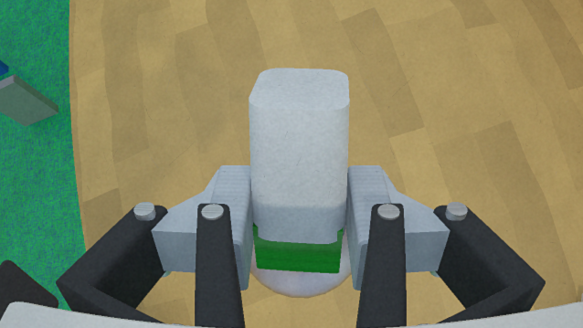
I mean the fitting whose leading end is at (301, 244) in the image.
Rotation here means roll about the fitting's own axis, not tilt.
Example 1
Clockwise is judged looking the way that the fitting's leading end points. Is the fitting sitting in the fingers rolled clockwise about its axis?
yes

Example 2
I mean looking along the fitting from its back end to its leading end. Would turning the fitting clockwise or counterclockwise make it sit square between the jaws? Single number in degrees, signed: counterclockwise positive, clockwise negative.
5

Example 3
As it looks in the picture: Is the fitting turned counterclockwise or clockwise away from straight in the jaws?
clockwise
